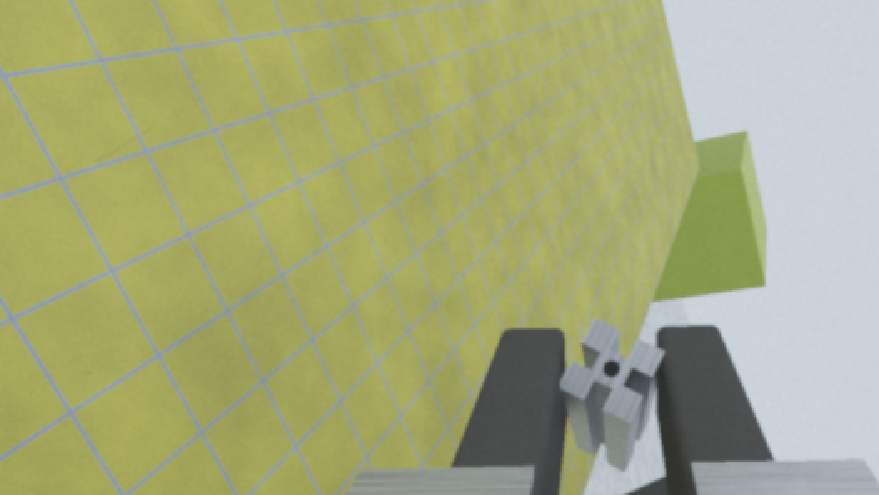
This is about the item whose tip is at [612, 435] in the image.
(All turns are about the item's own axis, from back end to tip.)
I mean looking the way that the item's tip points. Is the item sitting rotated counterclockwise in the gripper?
No
